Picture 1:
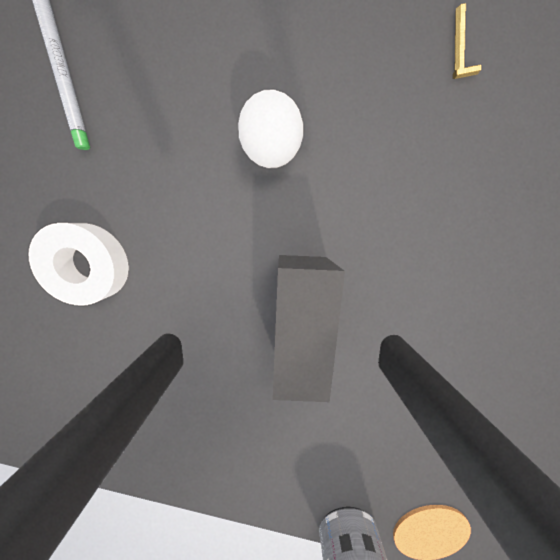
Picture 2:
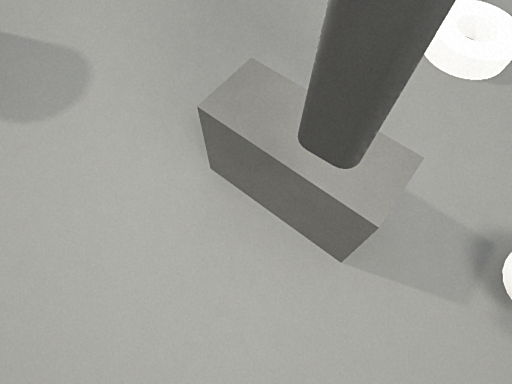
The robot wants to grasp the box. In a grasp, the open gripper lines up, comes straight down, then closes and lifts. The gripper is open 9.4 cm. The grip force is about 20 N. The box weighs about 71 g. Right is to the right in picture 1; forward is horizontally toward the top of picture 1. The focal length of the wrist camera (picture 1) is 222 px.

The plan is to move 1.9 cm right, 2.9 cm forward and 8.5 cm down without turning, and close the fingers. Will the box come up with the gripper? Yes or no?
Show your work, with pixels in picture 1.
Open fingertips: (247, 262) and (362, 263)
Their height above the table: 2.5 cm
Way in: clear.
The fingers overlap it by 3.8 cm from their tips.
Width at the pads: 4.3 cm
Once gripped, the pads press on it head-on.
Weight: about 71 g
Center of mass: (301, 321), 4.9 cm horizontally from the middle of where it's gripped
The pads can hold that.
Answer: Yes

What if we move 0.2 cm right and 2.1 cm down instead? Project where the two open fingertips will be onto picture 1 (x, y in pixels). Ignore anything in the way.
(202, 331) and (366, 332)

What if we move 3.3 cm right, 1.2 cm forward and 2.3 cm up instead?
(241, 357) and (497, 359)

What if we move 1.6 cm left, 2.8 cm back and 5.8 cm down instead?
(198, 341) and (321, 342)

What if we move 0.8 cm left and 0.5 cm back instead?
(167, 360) and (361, 362)
